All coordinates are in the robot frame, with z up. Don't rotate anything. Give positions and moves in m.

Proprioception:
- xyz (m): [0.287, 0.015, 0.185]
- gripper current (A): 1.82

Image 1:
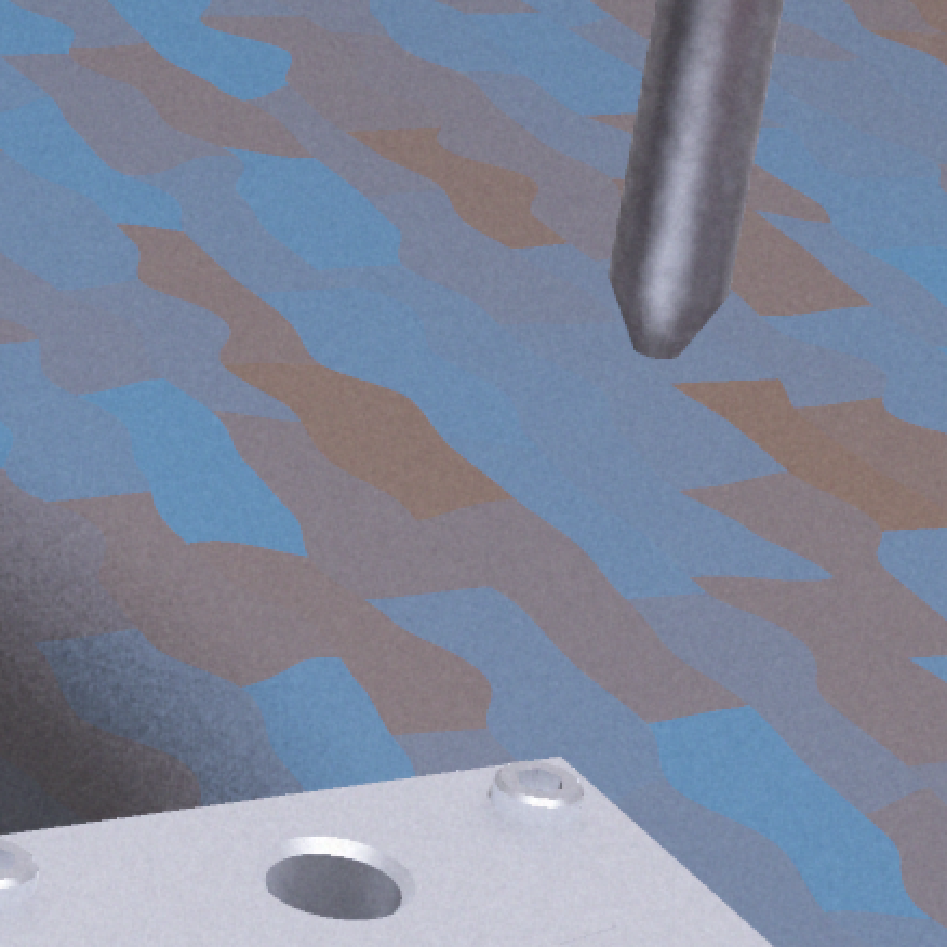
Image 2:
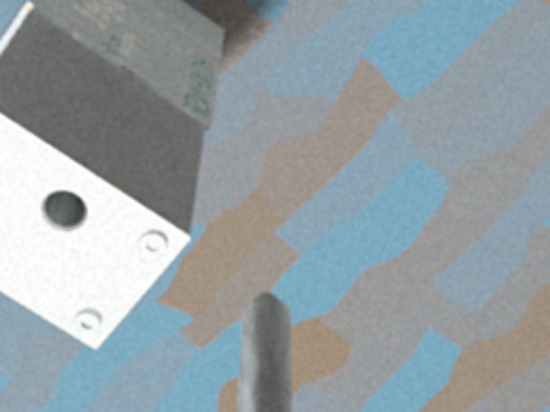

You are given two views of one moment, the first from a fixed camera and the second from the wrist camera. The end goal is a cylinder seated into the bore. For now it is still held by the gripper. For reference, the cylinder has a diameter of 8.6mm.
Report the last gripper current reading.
1.82 A

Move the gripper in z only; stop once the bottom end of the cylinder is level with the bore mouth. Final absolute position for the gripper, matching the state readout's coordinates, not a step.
[0.287, 0.015, 0.160]
